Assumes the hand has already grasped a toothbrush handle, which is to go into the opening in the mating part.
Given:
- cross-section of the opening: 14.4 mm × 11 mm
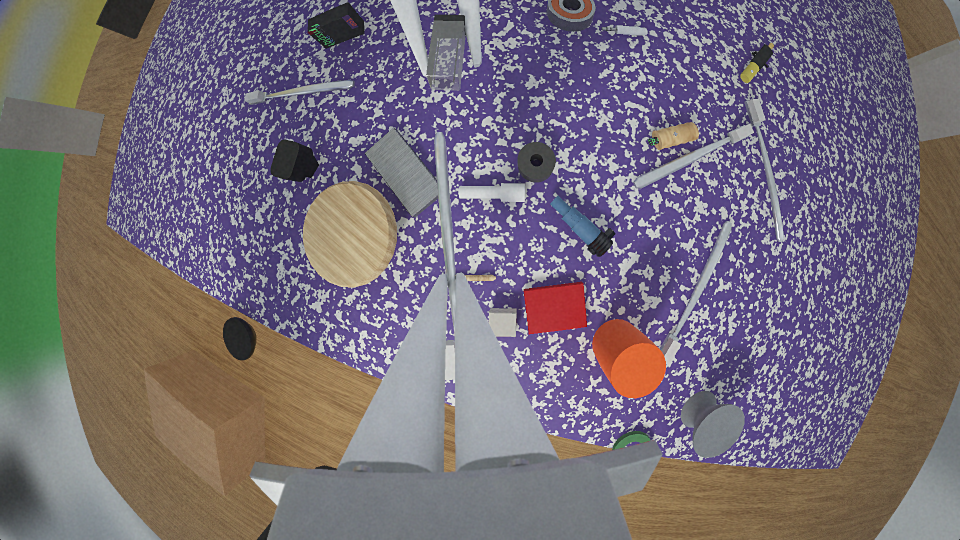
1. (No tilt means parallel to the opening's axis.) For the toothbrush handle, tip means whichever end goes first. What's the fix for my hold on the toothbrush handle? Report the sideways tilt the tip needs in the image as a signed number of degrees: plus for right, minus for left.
8.9°

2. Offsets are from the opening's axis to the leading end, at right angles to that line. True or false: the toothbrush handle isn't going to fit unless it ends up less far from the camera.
True
